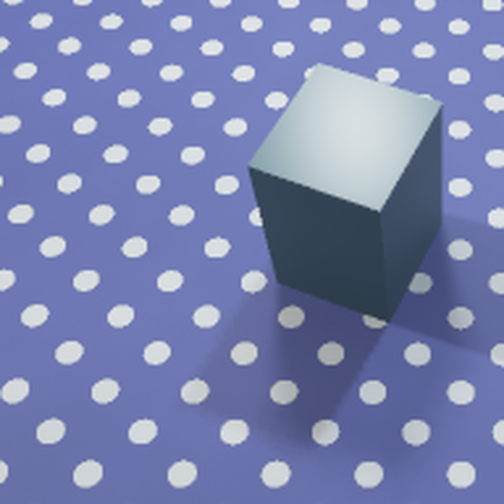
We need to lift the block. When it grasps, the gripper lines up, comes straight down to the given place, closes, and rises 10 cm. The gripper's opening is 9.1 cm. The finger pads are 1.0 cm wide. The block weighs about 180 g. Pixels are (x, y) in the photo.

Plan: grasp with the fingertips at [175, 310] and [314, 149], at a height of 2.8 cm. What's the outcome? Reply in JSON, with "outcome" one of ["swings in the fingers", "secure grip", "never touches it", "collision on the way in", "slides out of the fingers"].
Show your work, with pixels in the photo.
Way in: a finger hits the block at [311, 73].
Answer: {"outcome": "collision on the way in"}
